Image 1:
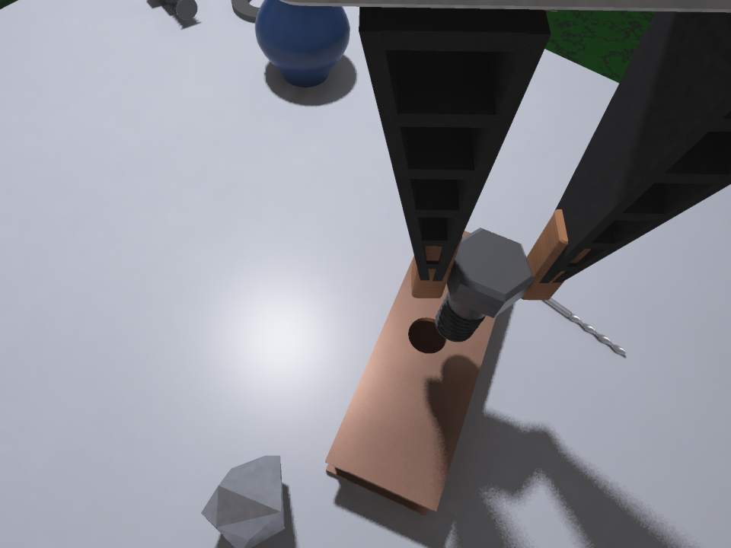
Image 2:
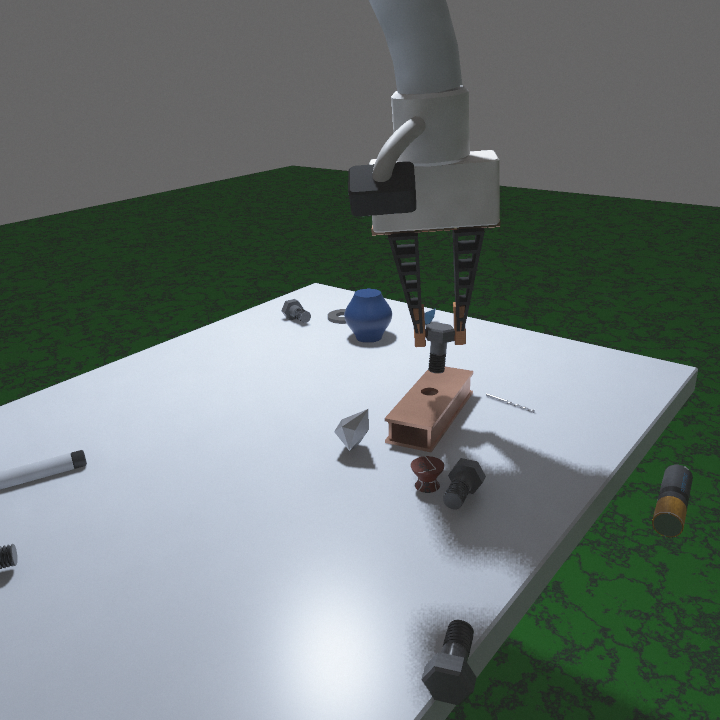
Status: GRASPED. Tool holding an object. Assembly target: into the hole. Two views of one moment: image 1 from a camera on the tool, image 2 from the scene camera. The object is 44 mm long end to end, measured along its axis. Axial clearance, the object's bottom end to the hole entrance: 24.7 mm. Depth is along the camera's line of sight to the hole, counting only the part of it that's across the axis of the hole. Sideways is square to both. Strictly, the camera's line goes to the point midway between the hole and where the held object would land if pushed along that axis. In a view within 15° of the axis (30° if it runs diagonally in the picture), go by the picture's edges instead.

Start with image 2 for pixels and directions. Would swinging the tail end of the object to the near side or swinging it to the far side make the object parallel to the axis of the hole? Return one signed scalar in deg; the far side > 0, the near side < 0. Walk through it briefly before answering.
If it were straight, the object would be seen about 65° from end-on
It's seen about 69° from end-on
Its tail end leans 69 - 65 = 4° to the far side, so its lower end points to the near side
So: -4

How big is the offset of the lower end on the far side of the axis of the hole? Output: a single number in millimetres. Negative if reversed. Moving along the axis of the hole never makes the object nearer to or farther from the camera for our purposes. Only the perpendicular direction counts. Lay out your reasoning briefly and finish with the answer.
Image 2: lower end at [436, 370], hole at [429, 391]
Image 1: lower end at [454, 324], hole at [427, 335]
Let g be the gap along the axis, d the offset away from image 2's camera, and s the offset to the right in image 2
s ≈ 6.2 mm
In image 2 it looks 19.6 mm out along the axis: 0.89 g + 0.45 d = 19.6
In image 1 it looks 8.0 mm out along the axis: 0.42 g + 0.84 d + 0.34 s = 8.0
Solving: g = 24.7 mm, d = -5.3 mm
So: -5.3

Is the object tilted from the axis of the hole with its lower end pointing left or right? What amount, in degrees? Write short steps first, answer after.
Lower end at [436, 370]
30 mm back along its center line: [439, 340]
If it were straight, that would be at [436, 341]
The difference has a component of 2.4 px right
At about 1.09 px/mm, that's 2.4 / 1.09 = 2.2 mm
Its tail end leans asin(2.2 / 30) = 4° that way, so its lower end points left
So: left, 4 degrees

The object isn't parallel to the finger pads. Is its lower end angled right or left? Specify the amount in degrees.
left, 7 degrees

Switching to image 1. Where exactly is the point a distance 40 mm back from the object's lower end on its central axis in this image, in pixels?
[489, 266]

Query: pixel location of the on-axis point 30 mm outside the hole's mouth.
[440, 305]

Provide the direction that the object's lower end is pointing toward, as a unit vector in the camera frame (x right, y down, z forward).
[-0.14, 0.55, 0.82]

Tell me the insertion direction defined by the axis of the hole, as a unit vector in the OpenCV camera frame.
[-0.06, 0.49, 0.87]

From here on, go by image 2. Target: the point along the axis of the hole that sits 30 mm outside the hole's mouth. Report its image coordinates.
[429, 363]

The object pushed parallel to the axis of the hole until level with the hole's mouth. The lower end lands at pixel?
[436, 394]

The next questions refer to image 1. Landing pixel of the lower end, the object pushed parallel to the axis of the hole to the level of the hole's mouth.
[441, 347]
